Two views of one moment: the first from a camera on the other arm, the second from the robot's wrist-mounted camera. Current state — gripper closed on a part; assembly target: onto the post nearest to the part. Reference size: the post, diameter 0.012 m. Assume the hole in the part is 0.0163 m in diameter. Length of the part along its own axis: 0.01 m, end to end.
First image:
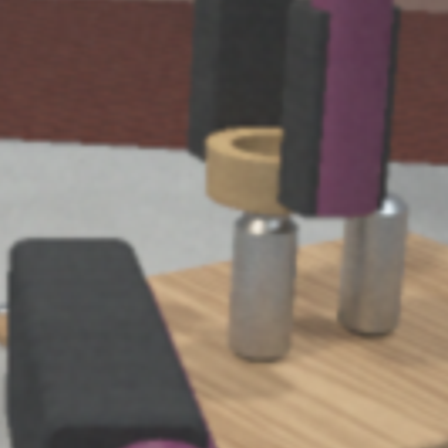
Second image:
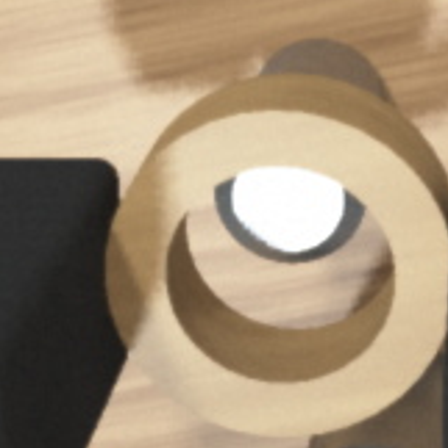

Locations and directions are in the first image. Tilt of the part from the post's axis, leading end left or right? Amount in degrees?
0°
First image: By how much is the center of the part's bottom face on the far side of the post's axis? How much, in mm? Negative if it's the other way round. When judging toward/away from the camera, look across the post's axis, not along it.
1.3
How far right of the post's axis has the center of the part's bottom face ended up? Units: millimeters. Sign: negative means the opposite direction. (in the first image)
0.6
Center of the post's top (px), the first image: (267, 215)
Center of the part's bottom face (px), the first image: (271, 196)
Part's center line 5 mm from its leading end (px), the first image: (273, 170)
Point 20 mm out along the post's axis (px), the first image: (273, 111)
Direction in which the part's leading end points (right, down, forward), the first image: [-0.01, 0.97, 0.25]
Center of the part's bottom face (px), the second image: (294, 229)
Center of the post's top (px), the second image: (288, 199)
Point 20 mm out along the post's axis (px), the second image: (256, 298)
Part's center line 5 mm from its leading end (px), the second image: (287, 252)
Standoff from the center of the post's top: 3.4 mm
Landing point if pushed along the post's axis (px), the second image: (299, 213)
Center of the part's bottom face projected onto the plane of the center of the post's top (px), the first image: (270, 213)
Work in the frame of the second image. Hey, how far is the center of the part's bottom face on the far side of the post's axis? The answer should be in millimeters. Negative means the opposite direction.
0.9
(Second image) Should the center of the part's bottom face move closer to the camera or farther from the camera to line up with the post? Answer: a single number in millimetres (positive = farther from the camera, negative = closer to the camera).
-0.9
